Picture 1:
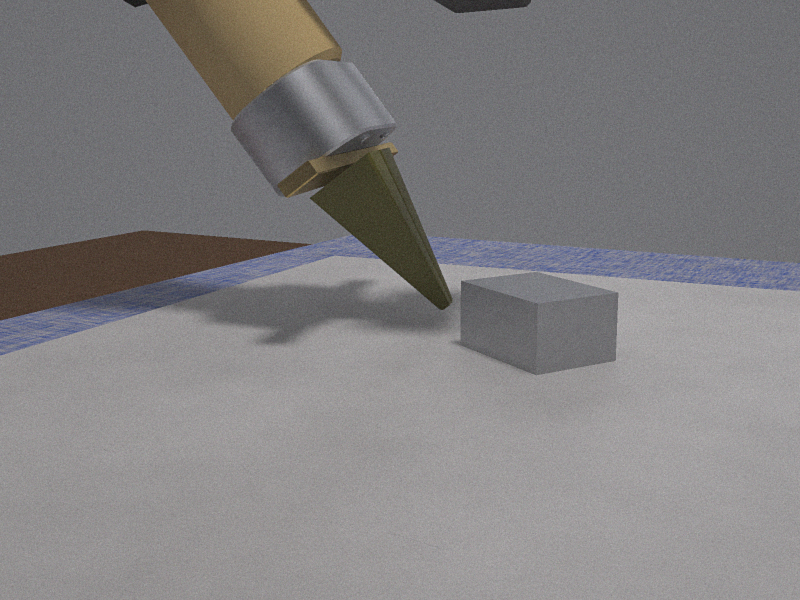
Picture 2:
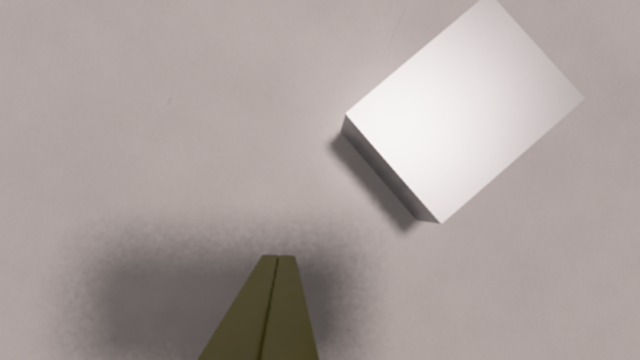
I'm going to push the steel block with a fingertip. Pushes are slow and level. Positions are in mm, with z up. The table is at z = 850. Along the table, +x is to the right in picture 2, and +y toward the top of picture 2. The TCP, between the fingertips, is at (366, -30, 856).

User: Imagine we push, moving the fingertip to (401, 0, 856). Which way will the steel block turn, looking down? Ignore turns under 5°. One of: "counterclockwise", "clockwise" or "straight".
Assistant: straight

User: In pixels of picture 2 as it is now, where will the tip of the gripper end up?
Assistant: (405, 152)

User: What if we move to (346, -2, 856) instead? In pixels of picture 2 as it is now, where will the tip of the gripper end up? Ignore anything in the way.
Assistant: (208, 156)

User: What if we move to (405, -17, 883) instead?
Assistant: (453, 213)
